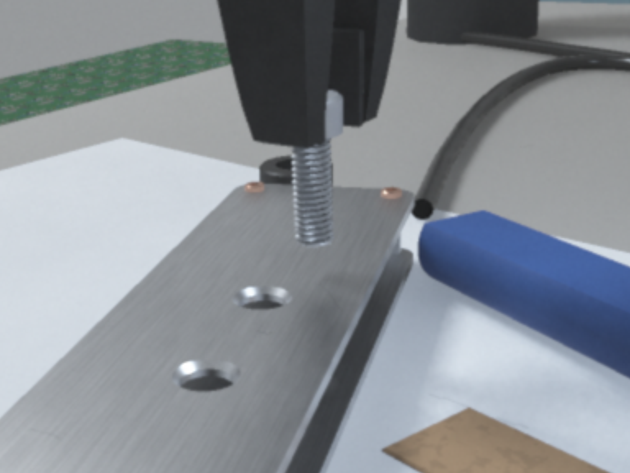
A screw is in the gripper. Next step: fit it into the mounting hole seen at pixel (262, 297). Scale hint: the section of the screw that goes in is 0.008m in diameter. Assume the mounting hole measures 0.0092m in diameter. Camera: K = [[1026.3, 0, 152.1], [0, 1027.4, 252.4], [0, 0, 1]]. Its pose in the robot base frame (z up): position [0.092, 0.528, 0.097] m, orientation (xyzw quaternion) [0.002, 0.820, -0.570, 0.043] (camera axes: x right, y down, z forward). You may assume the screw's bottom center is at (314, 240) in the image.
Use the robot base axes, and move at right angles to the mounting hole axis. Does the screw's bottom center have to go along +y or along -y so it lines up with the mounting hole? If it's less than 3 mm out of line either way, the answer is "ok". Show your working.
Move right ≈ -10.6 mm, along [-1.00, 0.07, 0.00]
Move farther from the camera ≈ -11.6 mm, along [-0.07, -1.00, 0.00]
y: -10.6 × 0.07 + -11.6 × -1.0 = 10.9 mm
Answer: +y

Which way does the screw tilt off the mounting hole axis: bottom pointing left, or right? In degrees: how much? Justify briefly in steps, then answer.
Bottom at (314, 240)
10 mm back along its center line: (312, 193)
If it were straight, that would be at (313, 193)
The difference has a component of 0.6 px left
At about 5.09 px/mm, that's 0.6 / 5.09 = 0.1 mm
Its top leans asin(0.1 / 10) = 1° that way, so its bottom points right
Answer: 1 deg right

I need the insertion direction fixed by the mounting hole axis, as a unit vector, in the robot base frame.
[0.00, 0.00, -1.00]

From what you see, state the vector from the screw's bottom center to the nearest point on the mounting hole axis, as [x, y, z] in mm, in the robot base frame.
[11.4, 10.8, 0.0]

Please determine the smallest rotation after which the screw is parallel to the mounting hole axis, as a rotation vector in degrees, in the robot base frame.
[0, -1, 0]

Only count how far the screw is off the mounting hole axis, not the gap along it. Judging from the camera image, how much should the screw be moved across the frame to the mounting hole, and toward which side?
10.6 mm toward the left

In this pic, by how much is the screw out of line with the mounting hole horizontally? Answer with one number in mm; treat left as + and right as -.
-10.6 mm

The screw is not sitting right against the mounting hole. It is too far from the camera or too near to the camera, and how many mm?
Too far from the camera, by 11.6 mm.

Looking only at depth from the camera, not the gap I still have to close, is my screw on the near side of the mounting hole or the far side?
It's on the far side.

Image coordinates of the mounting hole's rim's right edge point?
(285, 297)

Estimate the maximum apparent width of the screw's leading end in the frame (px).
38

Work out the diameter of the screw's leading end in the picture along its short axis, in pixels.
13

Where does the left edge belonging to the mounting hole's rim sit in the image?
(238, 298)

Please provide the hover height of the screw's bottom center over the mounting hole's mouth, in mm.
7.3

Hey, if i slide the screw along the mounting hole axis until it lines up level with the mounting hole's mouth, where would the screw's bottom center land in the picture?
(315, 274)

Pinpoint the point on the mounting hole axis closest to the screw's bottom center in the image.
(260, 263)
